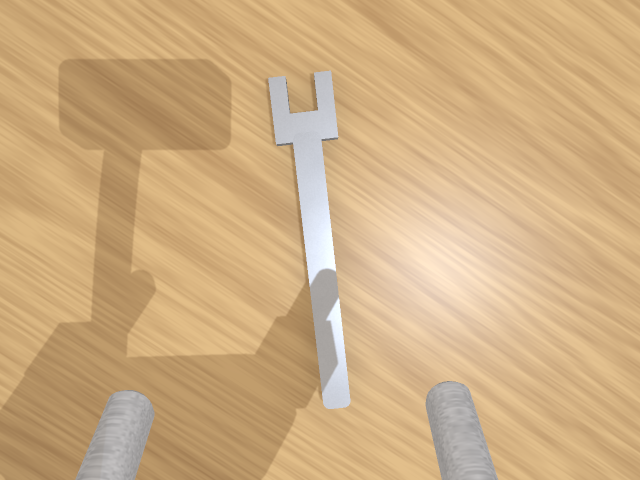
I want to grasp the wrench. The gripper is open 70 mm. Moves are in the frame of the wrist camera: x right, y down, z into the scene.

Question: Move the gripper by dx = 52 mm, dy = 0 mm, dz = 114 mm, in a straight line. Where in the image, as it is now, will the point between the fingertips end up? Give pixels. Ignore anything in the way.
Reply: [410, 324]

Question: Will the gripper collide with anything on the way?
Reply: Yes.
